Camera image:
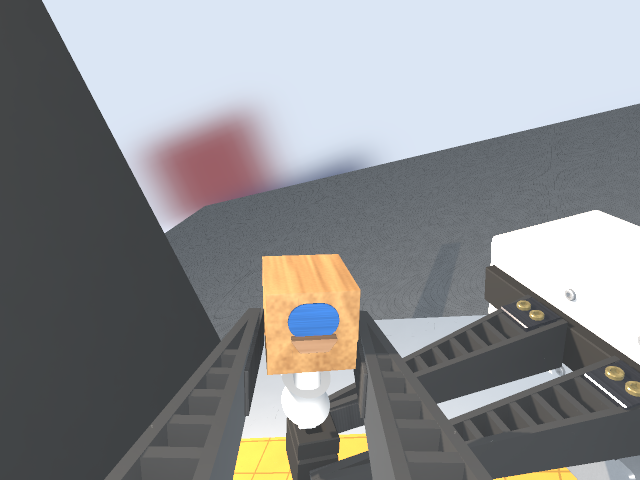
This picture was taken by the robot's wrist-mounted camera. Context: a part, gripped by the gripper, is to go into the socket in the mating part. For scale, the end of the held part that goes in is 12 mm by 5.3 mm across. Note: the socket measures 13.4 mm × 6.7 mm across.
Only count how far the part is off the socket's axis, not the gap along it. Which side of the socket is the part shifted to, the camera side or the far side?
The camera side, 7 mm.

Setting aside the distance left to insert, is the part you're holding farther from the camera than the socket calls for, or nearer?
Nearer

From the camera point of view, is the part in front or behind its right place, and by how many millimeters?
In front, 7 mm

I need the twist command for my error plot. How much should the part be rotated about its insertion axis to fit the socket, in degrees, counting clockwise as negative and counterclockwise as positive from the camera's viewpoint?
6°

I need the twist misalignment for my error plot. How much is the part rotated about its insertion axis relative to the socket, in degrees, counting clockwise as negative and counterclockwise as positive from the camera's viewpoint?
-6°

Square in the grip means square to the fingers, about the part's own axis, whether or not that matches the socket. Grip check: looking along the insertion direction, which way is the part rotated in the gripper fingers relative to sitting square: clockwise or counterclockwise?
Counterclockwise

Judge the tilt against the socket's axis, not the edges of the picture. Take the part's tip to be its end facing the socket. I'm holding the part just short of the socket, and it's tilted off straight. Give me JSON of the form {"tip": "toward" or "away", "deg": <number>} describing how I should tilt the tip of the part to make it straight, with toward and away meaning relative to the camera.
{"tip": "away", "deg": 7}

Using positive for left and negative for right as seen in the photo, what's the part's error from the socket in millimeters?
+2 mm
